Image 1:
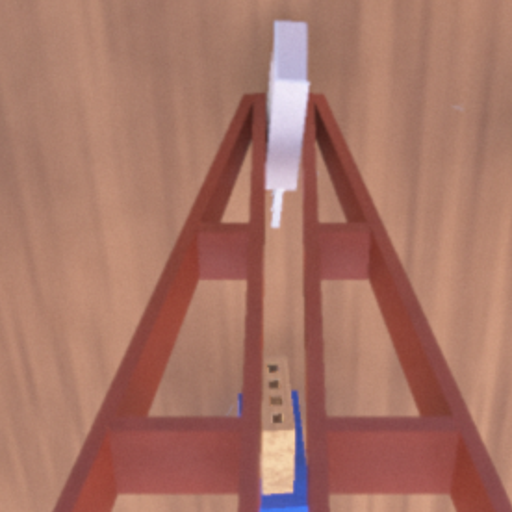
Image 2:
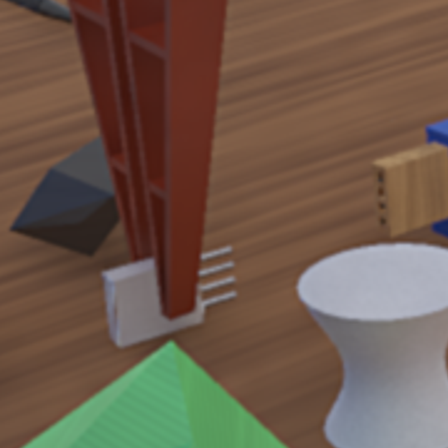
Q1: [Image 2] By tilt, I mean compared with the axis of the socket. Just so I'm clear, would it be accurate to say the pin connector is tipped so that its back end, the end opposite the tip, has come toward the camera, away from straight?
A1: No

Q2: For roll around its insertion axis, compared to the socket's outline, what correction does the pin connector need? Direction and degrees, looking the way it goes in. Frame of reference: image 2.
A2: Counterclockwise 5°

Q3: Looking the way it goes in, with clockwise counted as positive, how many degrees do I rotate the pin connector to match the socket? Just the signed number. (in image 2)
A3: -5

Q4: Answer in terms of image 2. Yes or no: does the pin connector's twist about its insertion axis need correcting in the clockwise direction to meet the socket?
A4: No

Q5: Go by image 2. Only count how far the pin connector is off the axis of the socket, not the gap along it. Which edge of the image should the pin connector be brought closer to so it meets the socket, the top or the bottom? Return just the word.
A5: top

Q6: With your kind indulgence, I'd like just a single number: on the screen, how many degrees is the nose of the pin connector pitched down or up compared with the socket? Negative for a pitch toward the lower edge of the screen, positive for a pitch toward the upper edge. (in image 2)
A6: -2°

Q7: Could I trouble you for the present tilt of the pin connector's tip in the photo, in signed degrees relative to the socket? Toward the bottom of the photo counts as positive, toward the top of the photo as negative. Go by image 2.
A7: +2°

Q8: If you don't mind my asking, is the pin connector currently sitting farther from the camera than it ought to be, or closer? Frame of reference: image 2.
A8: farther
